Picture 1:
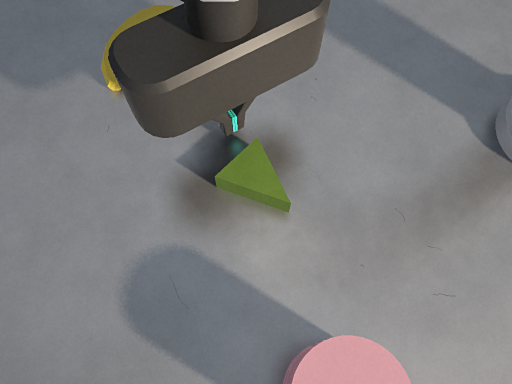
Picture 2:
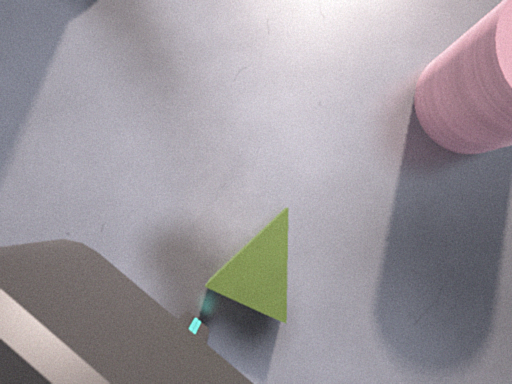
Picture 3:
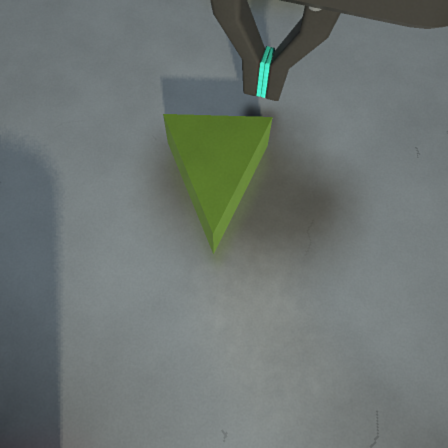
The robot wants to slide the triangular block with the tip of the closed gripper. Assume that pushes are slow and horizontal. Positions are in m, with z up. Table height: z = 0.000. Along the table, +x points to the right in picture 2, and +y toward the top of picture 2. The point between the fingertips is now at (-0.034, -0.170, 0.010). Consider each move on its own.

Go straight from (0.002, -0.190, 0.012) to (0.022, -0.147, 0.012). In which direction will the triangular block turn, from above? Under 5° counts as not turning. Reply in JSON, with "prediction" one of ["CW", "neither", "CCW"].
{"prediction": "CCW"}

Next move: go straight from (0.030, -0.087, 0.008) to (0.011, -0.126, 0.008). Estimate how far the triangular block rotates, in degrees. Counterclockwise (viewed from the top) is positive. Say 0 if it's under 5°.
0

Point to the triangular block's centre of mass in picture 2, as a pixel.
(259, 268)

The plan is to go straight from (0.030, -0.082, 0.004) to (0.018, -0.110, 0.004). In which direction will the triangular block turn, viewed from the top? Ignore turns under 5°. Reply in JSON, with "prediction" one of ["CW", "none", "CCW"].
{"prediction": "none"}

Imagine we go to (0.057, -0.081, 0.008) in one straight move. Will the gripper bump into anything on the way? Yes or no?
Yes
